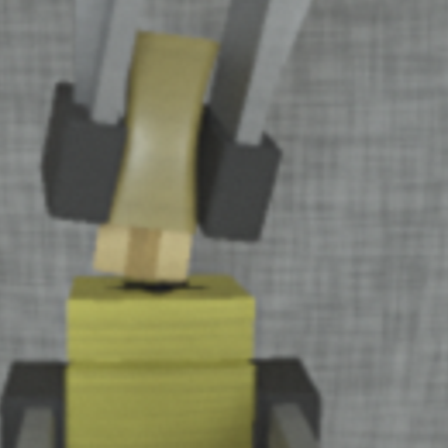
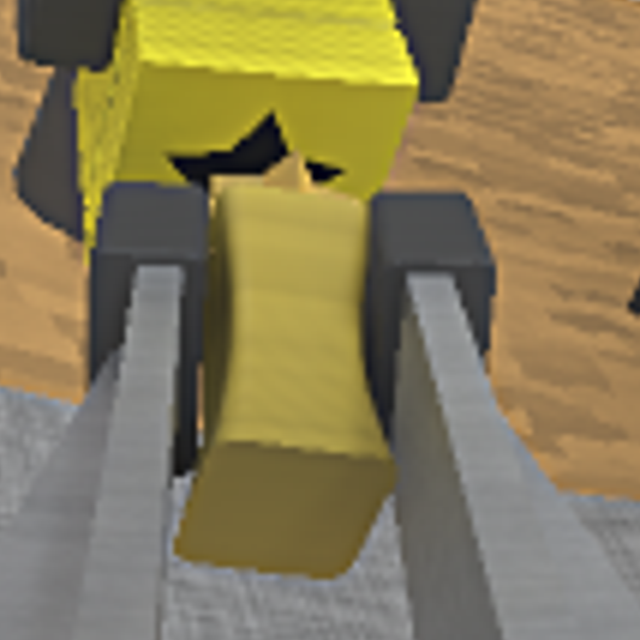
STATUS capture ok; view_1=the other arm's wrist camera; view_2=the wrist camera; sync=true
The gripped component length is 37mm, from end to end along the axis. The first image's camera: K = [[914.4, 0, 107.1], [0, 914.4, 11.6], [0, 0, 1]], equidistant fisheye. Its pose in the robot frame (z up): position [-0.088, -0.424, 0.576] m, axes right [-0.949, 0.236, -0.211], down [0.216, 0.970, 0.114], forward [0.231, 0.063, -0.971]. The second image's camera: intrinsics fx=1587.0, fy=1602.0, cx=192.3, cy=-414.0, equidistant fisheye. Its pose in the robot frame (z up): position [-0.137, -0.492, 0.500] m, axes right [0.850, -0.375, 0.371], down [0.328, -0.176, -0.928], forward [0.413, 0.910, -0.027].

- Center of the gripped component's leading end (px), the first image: x=138, y=274
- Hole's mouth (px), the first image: x=156, y=286
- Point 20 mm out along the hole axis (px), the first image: x=156, y=159
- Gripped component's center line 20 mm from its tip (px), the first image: x=156, y=148
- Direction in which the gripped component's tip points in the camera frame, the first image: [-0.14, 0.97, -0.19]
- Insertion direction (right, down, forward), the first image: [0.00, 0.99, -0.16]
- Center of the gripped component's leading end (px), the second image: x=279, y=202
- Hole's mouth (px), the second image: x=250, y=185
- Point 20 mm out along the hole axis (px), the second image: x=281, y=337
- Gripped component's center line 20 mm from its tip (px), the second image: x=281, y=357
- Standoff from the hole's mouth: 0.19 cm
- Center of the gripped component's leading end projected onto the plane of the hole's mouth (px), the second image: x=276, y=189
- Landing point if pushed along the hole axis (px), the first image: x=138, y=286

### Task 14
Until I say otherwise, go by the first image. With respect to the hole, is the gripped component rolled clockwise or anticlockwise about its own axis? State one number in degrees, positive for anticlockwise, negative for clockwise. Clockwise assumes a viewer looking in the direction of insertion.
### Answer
0

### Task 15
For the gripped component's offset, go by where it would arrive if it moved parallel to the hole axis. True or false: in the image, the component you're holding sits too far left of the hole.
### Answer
True

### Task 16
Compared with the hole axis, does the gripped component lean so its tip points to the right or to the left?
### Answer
Left

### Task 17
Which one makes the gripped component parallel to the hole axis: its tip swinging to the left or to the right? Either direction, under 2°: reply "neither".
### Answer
Right

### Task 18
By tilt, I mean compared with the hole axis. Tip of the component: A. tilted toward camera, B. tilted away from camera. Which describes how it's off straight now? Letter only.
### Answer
A

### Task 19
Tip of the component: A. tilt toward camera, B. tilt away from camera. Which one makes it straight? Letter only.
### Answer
B

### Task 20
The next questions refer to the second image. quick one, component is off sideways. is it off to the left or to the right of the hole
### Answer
to the right

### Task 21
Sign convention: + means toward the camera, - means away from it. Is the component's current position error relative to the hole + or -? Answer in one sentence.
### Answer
The error is -.
